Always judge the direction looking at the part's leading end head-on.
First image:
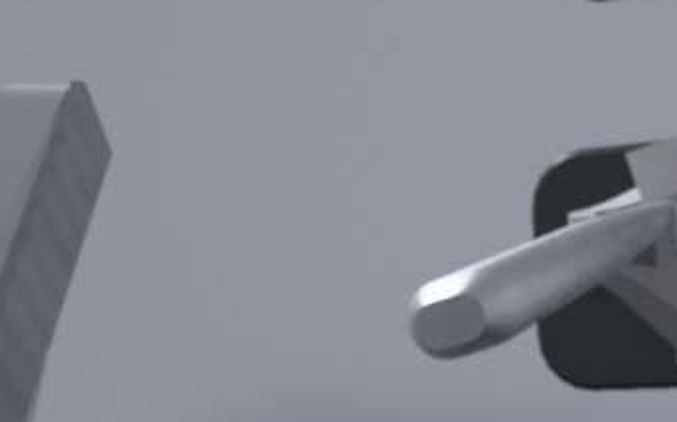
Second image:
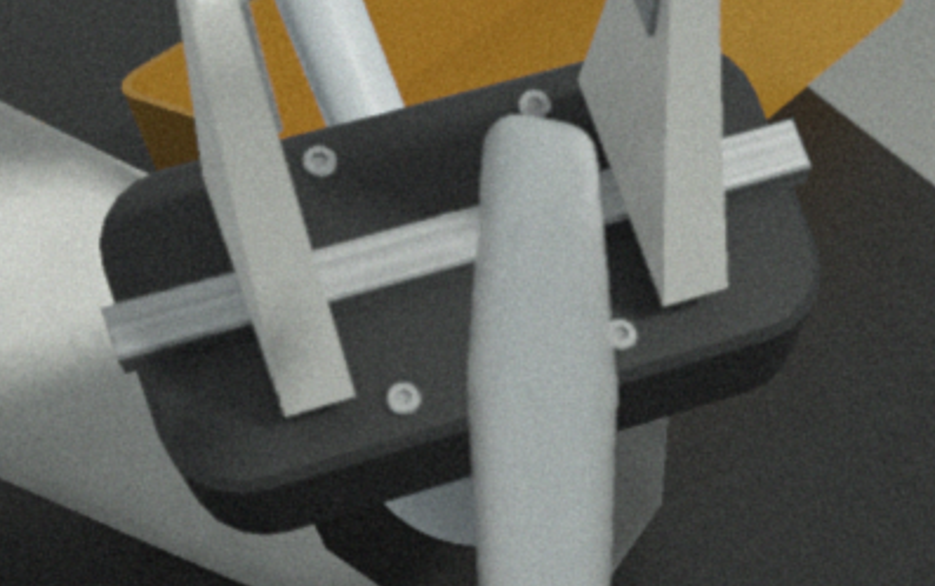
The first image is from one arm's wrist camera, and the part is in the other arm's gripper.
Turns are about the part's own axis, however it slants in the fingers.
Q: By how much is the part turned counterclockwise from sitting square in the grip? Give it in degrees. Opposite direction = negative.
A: +13
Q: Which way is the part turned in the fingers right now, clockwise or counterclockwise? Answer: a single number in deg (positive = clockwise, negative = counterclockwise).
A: -13
